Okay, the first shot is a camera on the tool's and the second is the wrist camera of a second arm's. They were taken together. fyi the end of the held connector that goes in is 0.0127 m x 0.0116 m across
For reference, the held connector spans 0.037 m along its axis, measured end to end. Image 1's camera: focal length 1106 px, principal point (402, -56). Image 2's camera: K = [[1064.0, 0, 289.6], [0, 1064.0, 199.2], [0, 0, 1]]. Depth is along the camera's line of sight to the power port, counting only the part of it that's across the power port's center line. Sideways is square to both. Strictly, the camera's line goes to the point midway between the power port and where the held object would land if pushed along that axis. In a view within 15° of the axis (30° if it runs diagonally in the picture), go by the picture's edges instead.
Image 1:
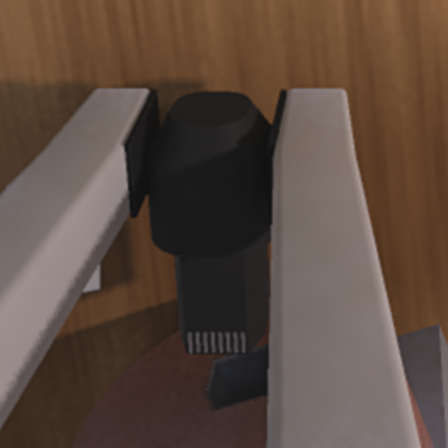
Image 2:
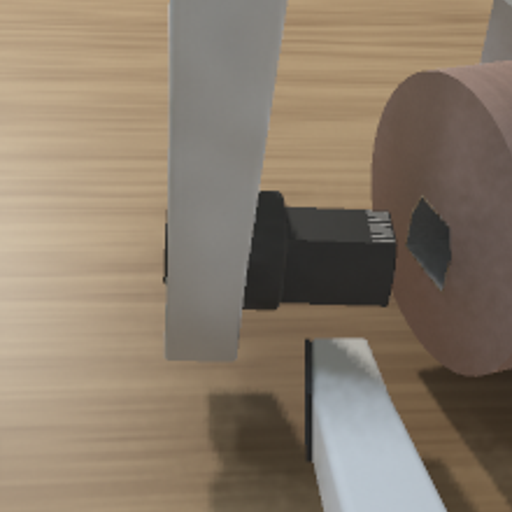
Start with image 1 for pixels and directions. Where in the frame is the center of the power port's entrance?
(248, 374)
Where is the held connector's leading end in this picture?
(223, 330)
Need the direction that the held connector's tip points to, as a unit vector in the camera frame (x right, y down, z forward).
[0.00, 0.95, 0.31]
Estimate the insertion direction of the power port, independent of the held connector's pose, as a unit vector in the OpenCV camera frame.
[0.32, 0.90, 0.29]
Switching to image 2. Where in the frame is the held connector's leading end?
(388, 254)
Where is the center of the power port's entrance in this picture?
(429, 240)
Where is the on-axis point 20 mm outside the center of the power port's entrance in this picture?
(321, 261)
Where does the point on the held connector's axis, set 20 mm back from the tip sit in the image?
(268, 250)
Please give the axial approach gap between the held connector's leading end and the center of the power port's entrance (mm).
8.1 mm
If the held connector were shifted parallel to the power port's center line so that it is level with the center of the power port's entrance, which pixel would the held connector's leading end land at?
(431, 246)
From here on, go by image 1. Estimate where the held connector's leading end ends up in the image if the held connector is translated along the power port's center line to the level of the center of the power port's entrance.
(243, 372)
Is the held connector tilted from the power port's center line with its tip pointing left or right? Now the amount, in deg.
Left, 17 degrees
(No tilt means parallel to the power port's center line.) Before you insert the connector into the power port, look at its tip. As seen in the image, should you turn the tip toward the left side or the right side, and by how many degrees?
The right side, 17 degrees
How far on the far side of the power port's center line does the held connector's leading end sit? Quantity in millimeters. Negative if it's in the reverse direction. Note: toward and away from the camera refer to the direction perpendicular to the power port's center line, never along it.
+0.9
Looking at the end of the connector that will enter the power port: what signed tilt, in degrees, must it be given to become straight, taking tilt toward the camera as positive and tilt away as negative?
8°
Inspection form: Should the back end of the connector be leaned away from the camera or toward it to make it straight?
The back end should be leaned 8° away from the camera.
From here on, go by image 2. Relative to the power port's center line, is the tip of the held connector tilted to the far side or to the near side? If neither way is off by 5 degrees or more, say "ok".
Near side
